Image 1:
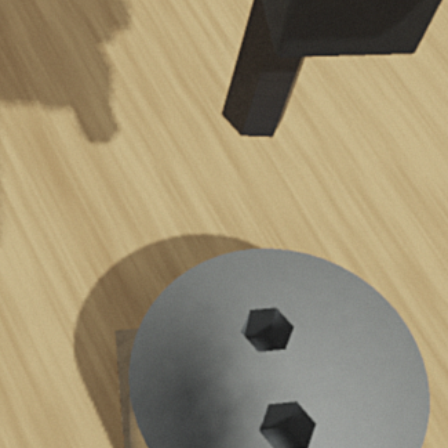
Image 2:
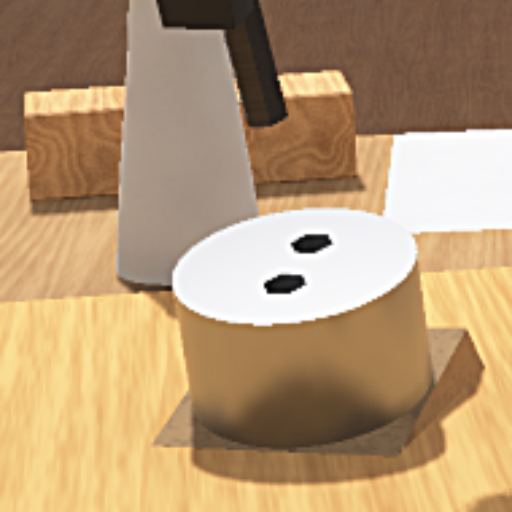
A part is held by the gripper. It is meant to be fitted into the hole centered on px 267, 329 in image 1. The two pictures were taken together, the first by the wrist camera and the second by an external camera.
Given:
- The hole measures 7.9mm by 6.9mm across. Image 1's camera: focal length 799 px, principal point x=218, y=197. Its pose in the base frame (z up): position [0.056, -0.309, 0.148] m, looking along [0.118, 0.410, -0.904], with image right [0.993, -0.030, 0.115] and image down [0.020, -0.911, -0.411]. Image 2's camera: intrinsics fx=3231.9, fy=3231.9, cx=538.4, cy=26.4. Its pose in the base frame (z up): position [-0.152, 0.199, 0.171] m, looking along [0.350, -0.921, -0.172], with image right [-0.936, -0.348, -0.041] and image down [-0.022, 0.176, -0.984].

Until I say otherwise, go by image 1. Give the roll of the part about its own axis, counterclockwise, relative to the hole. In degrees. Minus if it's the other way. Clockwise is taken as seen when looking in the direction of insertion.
-1
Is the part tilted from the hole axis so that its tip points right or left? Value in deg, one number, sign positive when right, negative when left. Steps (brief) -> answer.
Tip at x=251, y=118
10 mm back along its center line: x=272, y=53
If it were straight, that would be at x=262, y=53
The difference has a component of 9.8 px right
At about 9.42 px/mm, that's 9.8 / 9.42 = 1.0 mm
Its tail end leans asin(1.0 / 10) = 6° that way, so its tip points left
=> -6
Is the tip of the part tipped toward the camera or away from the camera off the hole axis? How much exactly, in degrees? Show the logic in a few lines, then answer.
Tip at x=251, y=118
10 mm back along its center line: x=272, y=53
If it were straight, that would be at x=262, y=53
The difference has a component of 1.9 px away from the camera
At about 6.33 px/mm, that's 1.9 / 6.33 = 0.3 mm
Its tail end leans asin(0.3 / 10) = 2° that way, so its tip points toward the camera
=> Toward, 2°
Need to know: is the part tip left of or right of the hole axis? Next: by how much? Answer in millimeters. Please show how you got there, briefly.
Tip at x=251, y=118, hole at x=267, y=329
Gap along the axis ≈ 34.8 mm
Pushed straight in, it lands at x=224, y=279
Its miss has a component of 52.5 px left
Scale that way ≈ 6.81 px/mm
Offset = 52.5 / 6.81 = 7.7 mm
=> Left, 7.7 mm
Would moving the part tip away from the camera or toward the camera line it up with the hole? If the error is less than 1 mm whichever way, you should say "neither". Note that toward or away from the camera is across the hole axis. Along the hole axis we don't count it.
Toward
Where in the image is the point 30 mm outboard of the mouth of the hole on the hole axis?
x=302, y=202
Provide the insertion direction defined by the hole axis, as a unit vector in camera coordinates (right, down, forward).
[-0.08, 0.61, 0.79]
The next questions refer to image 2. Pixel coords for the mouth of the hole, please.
x=284, y=283
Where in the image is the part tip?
x=267, y=120
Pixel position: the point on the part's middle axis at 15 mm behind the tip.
x=245, y=35
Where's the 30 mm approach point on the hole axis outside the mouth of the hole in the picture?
x=260, y=122
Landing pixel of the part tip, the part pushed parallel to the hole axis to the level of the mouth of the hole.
x=295, y=310
